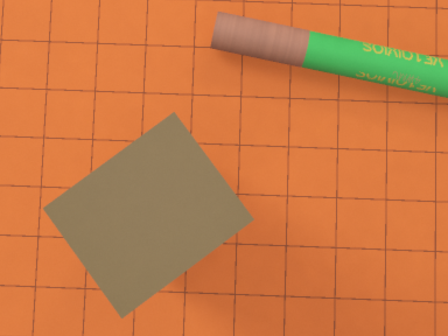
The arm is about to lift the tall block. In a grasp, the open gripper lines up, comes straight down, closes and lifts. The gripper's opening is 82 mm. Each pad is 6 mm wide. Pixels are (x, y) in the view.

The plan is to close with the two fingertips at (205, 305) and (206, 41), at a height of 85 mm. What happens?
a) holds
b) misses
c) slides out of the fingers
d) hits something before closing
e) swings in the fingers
c
